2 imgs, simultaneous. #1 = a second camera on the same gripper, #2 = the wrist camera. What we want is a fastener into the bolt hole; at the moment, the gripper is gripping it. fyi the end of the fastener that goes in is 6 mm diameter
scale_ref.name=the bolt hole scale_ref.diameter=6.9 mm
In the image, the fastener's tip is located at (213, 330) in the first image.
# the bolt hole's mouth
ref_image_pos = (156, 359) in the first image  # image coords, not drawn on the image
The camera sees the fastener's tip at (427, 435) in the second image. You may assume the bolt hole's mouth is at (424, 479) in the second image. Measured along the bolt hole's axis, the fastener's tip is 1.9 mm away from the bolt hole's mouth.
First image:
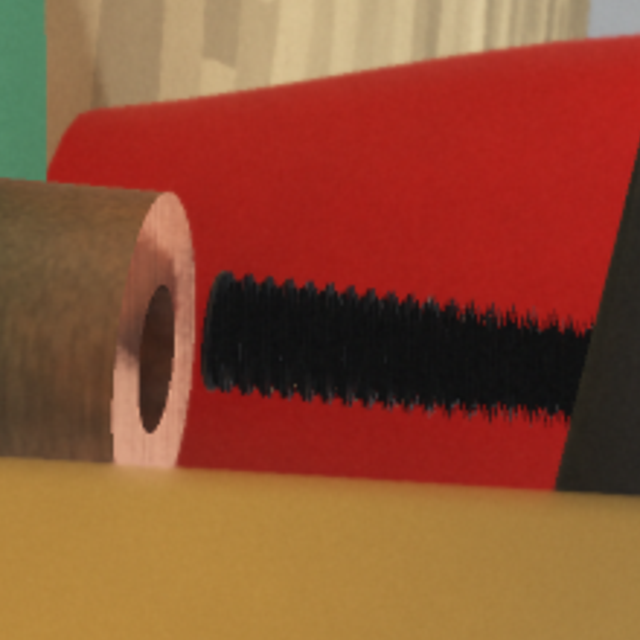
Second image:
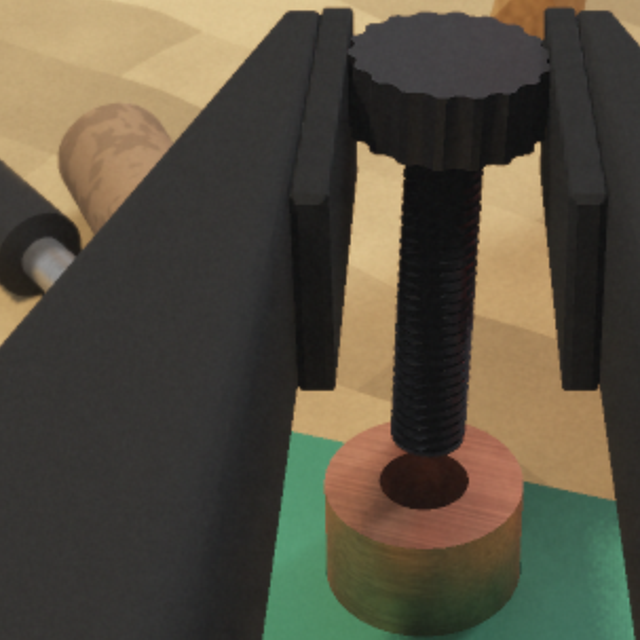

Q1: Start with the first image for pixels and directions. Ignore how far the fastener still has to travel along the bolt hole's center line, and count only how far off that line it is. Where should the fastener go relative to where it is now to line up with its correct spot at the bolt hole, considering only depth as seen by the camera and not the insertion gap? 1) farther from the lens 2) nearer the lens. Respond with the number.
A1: 2
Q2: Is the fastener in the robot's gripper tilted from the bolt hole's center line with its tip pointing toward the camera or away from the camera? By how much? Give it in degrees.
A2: 2° toward
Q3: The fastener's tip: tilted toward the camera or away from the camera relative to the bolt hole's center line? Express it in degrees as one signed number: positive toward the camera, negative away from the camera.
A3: +2
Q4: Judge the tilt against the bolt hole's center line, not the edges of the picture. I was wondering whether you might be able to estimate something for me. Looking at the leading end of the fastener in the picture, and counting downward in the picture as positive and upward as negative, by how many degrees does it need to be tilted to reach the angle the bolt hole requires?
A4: +2°
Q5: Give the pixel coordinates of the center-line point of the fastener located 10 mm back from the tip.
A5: (424, 354)
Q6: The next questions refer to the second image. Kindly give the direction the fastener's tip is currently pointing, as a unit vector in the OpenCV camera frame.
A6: [-0.05, 0.89, 0.45]
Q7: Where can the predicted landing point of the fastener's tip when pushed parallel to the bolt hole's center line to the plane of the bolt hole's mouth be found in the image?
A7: (427, 455)
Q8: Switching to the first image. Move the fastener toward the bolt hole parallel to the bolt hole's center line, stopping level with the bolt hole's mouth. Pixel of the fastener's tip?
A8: (172, 326)
